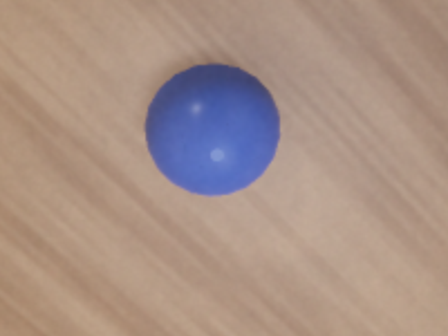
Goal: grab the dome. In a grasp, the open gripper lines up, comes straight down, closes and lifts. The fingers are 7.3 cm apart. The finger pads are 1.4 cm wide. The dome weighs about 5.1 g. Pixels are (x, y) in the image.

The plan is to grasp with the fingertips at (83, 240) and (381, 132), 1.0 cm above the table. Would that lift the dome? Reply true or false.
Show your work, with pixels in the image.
Way in: clear.
The fingers overlap it by 0.5 cm from their tips.
They meet a corner or a slope.
That's too steep for friction to hold.
Answer: false
